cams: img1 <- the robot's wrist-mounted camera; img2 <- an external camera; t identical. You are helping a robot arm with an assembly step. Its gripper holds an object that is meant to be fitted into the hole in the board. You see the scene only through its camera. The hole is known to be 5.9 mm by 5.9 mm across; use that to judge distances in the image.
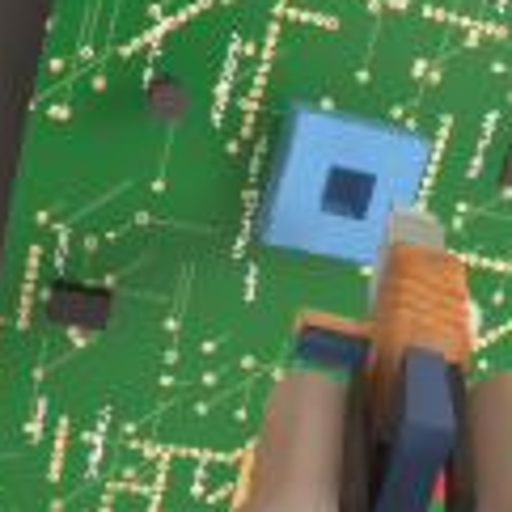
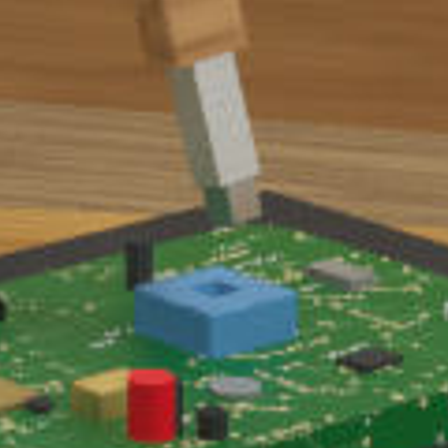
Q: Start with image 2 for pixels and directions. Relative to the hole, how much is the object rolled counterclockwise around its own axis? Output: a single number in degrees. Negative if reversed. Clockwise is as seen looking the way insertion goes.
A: +1

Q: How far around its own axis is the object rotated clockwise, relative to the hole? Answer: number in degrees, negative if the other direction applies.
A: -1

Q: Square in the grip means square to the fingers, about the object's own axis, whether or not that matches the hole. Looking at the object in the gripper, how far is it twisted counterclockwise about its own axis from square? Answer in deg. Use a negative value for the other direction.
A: -17

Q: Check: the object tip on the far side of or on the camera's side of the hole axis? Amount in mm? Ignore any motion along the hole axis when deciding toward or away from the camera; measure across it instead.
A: camera's side, 3.3 mm

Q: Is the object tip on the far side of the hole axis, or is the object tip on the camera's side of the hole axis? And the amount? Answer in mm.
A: camera's side, 3.3 mm

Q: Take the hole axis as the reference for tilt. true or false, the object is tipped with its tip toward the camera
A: true

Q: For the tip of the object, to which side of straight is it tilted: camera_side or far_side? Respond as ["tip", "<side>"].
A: ["tip", "camera_side"]

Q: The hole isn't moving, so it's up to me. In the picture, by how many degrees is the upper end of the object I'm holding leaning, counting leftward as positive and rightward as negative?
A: 13°

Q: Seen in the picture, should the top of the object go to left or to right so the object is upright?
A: right
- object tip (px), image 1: [407, 230]
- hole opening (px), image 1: [347, 193]
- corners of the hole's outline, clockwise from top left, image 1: [330, 164], [378, 175], [364, 221], [317, 211]
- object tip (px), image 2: [236, 220]
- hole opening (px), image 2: [214, 288]
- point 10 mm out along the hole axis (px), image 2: [214, 223]
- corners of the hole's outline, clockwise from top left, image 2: [185, 287], [216, 280], [244, 289], [213, 297]
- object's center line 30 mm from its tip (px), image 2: [190, 20]
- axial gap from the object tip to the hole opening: 11.6 mm
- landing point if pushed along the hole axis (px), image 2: [236, 296]
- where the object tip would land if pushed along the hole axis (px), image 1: [383, 201]

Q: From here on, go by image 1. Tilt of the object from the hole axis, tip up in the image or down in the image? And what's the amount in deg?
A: up, 1°
